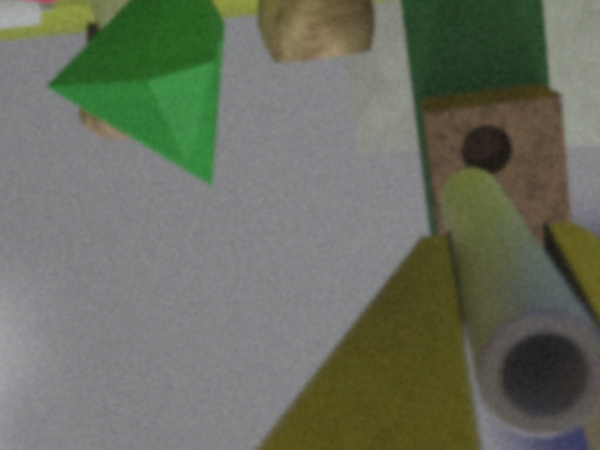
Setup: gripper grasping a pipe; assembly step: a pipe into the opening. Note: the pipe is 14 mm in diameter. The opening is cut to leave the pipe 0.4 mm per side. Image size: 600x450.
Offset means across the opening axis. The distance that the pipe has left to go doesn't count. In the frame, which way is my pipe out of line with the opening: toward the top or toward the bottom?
bottom
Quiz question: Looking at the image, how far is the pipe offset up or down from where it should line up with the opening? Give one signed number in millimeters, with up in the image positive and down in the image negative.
-2.0 mm
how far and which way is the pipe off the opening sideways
8.7 mm left
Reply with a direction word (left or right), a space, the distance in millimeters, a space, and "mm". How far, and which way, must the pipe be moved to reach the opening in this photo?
right 8.7 mm
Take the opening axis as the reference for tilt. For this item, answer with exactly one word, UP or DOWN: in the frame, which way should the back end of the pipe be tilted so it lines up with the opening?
DOWN
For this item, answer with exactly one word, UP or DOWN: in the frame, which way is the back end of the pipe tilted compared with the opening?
UP
